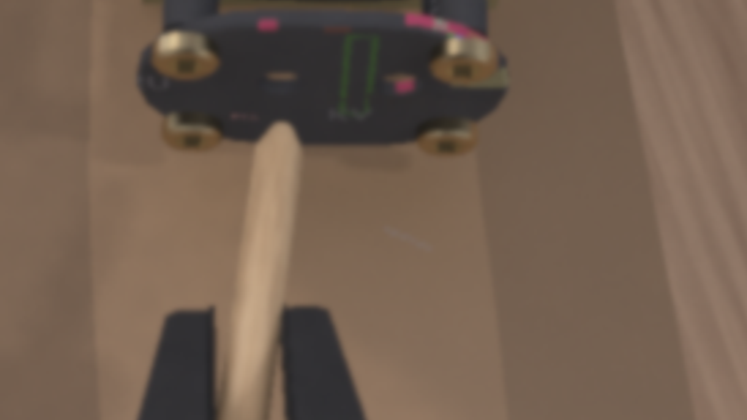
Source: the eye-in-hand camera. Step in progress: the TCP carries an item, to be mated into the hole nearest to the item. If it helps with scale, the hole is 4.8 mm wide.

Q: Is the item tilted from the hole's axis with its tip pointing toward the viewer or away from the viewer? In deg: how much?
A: away, 16°
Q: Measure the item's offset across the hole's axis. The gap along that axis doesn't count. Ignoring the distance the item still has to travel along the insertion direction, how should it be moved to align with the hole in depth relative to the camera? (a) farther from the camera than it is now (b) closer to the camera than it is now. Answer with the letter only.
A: a
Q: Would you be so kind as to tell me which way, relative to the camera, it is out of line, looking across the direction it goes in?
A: Toward the camera
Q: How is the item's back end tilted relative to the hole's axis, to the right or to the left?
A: left
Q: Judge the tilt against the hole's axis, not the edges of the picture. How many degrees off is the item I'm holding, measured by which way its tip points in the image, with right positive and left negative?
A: 5°
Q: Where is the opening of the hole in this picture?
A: (281, 83)
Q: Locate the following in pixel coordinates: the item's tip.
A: (282, 130)
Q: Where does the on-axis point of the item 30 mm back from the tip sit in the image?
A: (246, 387)
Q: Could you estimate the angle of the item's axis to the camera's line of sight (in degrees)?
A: 50°
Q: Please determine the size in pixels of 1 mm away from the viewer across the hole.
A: 4.2
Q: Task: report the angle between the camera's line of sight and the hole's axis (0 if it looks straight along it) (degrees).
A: 65°
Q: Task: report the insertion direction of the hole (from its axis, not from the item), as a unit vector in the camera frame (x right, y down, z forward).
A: [0.02, -0.90, 0.43]
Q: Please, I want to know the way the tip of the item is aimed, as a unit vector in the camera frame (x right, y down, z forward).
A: [0.12, -0.74, 0.67]
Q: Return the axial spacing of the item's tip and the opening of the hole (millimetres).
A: 7 mm
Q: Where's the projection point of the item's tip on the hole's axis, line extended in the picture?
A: (280, 143)
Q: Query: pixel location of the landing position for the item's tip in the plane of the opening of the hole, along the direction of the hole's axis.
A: (283, 69)
